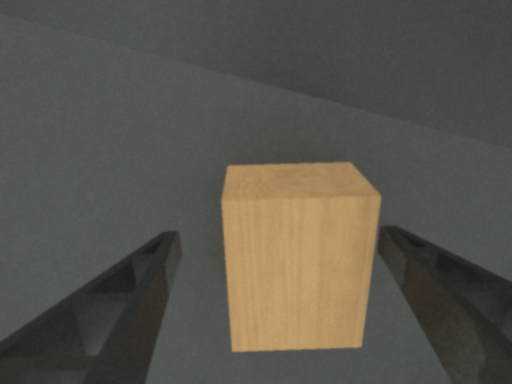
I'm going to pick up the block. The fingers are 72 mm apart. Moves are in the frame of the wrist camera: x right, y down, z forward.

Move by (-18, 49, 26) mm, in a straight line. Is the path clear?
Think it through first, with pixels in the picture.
Path of the gripper's tip: (280, 241) to (235, 342)
Height above the table: 23 mm to 18 mm
After 18 mm, a finger hits the block at (366, 307).
Answer: No.

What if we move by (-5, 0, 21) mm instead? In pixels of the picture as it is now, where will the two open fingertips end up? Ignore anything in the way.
(179, 236) and (349, 231)

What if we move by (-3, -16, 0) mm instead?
(171, 198) and (369, 193)
